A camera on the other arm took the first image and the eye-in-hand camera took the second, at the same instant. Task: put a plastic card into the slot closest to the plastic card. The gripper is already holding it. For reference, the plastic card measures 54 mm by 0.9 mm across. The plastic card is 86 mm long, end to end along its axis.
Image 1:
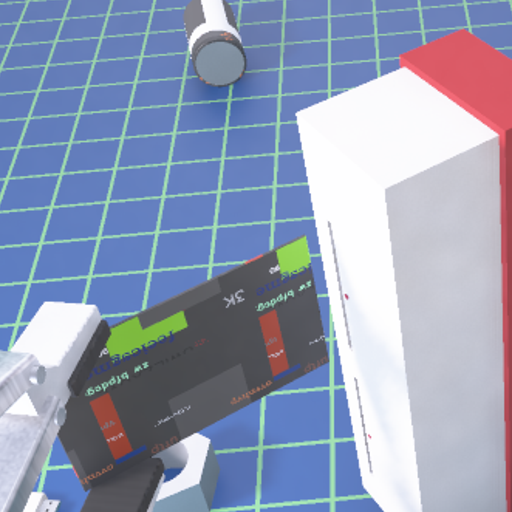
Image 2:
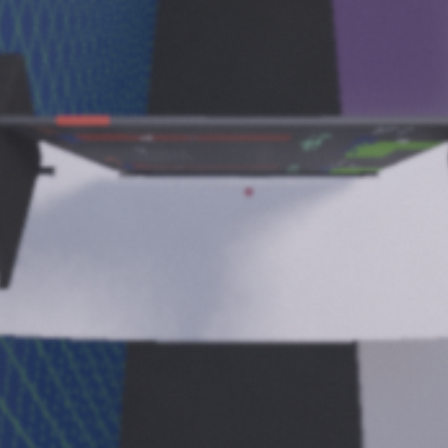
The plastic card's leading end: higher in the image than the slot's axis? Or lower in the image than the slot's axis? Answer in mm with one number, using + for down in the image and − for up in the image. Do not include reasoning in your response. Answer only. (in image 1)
0.1

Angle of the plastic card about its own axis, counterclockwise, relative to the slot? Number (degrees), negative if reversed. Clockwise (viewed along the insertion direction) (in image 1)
0

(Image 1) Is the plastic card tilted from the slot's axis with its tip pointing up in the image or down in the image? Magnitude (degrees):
0°
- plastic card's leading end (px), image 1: (317,301)
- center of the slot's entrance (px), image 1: (340,289)
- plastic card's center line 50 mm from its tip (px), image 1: (172,375)
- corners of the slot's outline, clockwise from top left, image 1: (326,219), (331,223), (352,352), (348,348)
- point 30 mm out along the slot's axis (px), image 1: (256,331)
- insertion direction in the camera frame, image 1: [0.81, -0.44, 0.37]
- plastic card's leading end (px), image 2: (247,169)
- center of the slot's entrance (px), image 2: (248,172)
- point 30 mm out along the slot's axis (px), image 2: (247,162)
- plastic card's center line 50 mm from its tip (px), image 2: (245,149)
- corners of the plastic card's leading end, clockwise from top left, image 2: (120,166), (373,167), (373,171), (120,171)
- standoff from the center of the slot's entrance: 8.3 mm
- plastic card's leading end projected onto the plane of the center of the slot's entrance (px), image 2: (247,172)
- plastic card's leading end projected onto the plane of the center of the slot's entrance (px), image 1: (340,290)
